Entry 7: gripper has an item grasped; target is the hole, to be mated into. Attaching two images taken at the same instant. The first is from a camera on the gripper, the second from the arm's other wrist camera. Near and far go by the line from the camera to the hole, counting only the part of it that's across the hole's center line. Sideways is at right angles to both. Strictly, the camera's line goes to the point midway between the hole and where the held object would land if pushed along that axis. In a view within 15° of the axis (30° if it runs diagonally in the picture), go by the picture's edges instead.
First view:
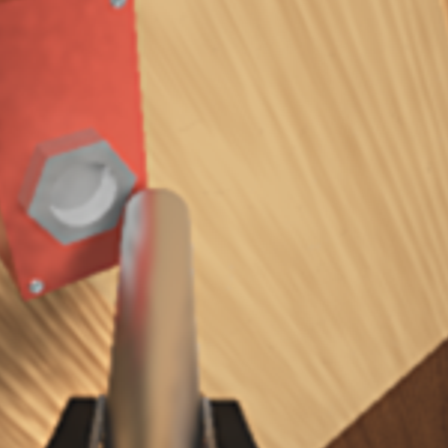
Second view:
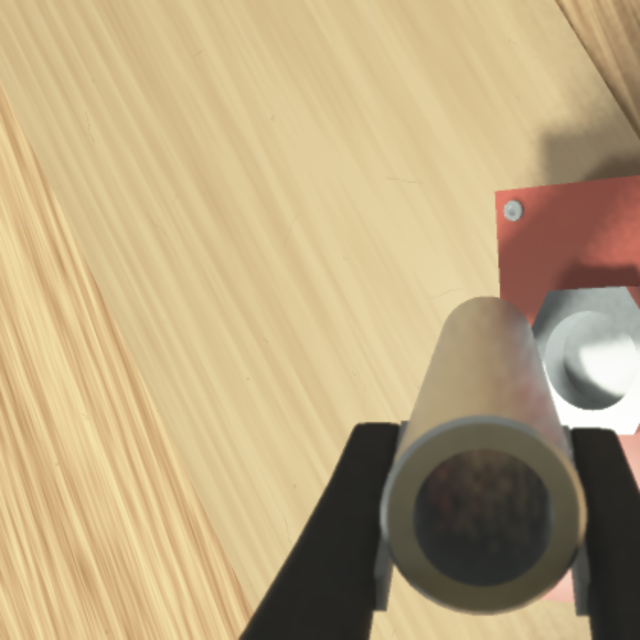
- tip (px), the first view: (157, 217)
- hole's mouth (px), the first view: (83, 194)
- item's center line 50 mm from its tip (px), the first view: (155, 312)
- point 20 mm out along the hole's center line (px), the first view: (109, 225)
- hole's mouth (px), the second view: (589, 361)
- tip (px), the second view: (486, 342)
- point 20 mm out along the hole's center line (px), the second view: (553, 368)
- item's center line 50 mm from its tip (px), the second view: (485, 383)
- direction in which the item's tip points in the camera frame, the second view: [0.01, -0.08, 1.00]
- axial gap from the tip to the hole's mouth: 16.6 mm
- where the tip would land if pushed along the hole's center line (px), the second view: (519, 338)
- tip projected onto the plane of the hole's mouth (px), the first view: (134, 193)

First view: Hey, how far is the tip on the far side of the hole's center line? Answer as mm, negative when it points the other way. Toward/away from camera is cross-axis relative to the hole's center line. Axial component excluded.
13.6

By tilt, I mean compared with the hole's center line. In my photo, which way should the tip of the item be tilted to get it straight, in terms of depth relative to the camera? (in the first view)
Toward the camera

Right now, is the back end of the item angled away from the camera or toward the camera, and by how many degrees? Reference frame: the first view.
Toward the camera, 19.7 degrees

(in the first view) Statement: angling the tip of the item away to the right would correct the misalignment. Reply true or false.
false

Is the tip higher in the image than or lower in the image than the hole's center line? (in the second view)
higher

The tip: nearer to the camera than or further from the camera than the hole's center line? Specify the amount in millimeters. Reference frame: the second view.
further, 17.0 mm

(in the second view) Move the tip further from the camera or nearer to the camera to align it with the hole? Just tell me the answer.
nearer
